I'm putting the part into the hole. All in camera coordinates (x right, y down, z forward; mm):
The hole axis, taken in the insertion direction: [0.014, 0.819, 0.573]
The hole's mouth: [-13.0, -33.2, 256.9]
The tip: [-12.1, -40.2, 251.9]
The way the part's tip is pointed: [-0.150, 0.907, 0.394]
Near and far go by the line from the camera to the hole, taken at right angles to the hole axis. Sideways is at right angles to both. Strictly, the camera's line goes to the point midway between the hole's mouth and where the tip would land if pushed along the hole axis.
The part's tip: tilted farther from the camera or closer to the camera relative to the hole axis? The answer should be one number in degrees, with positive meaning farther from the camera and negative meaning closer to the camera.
-11

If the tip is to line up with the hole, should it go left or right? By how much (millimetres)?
left, 1 mm

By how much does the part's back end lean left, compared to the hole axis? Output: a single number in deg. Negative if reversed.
-10
